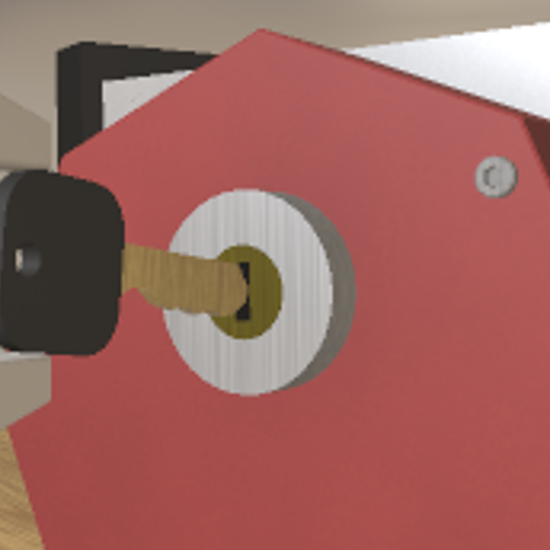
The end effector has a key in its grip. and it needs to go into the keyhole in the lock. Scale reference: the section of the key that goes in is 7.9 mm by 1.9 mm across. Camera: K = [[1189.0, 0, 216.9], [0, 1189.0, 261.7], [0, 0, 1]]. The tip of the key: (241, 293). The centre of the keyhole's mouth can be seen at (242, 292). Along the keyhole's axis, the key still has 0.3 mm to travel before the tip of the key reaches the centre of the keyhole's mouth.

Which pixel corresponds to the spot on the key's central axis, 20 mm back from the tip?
(158, 280)
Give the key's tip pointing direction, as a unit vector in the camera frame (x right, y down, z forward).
[0.56, 0.10, 0.82]
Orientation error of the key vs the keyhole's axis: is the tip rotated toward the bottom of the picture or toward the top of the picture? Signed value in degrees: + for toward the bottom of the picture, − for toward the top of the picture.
6
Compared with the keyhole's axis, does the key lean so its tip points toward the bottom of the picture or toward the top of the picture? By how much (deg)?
6° down
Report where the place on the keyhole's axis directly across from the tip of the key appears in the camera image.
(241, 292)
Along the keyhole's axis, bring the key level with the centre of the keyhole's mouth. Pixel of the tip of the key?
(242, 293)
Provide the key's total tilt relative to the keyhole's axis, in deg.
6
